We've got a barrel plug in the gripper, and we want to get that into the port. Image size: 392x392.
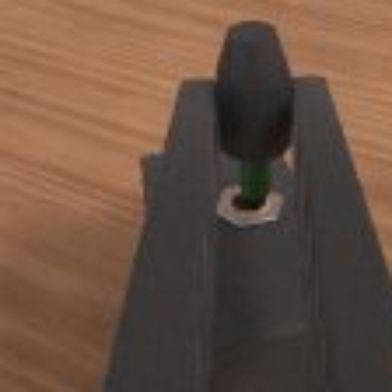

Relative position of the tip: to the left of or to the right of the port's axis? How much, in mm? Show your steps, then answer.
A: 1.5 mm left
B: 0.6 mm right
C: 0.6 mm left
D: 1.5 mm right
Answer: Tip at (256, 195), port at (248, 201)
Gap along the axis ≈ 3.3 mm
Pushed straight in, it lands at (256, 210)
Its miss has a component of 8.1 px right
Scale that way ≈ 5.52 px/mm
Offset = 8.1 / 5.52 = 1.5 mm
Answer: D
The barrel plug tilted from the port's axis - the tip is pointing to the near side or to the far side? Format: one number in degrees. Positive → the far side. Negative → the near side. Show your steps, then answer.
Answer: If it were straight, the barrel plug would be seen about 54° from end-on
It's seen about 54° from end-on
Its top leans 54 - 54 = 0°
Answer: 0
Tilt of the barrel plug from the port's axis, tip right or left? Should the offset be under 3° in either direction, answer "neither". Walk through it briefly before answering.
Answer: Tip at (256, 195)
30 mm back along its center line: (251, 43)
If it were straight, that would be at (252, 44)
The difference has a component of 0.3 px left
At about 6.2 px/mm, that's 0.3 / 6.2 = 0.0 mm
Its top leans asin(0.0 / 30) = 0° that way
Answer: neither
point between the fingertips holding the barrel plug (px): (253, 91)
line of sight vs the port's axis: 53°
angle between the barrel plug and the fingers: 90°
